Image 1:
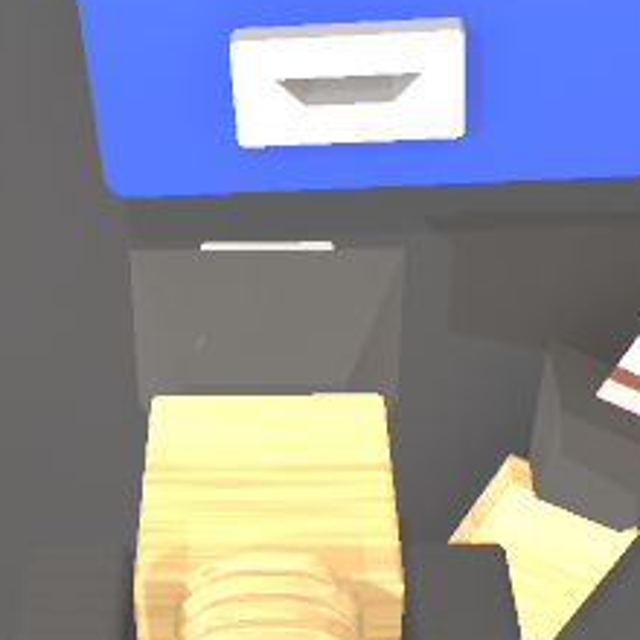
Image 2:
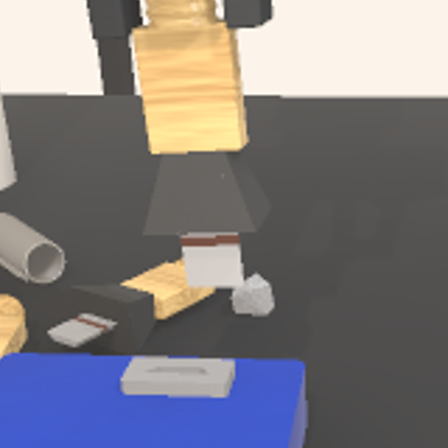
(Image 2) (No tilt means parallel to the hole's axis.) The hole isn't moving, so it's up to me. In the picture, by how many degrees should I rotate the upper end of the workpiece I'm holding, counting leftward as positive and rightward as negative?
-3°

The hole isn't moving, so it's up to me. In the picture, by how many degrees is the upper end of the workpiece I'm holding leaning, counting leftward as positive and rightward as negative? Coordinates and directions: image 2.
3°

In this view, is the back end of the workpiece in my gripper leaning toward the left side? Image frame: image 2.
Yes

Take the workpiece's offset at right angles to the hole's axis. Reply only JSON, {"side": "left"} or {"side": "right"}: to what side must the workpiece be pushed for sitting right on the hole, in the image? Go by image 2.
{"side": "left"}

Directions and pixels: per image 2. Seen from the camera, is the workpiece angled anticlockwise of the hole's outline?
No

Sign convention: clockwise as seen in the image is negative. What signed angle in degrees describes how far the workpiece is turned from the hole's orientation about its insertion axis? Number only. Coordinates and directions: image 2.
-4

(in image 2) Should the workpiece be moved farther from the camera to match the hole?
No

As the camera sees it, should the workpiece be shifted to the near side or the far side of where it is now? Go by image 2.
the near side
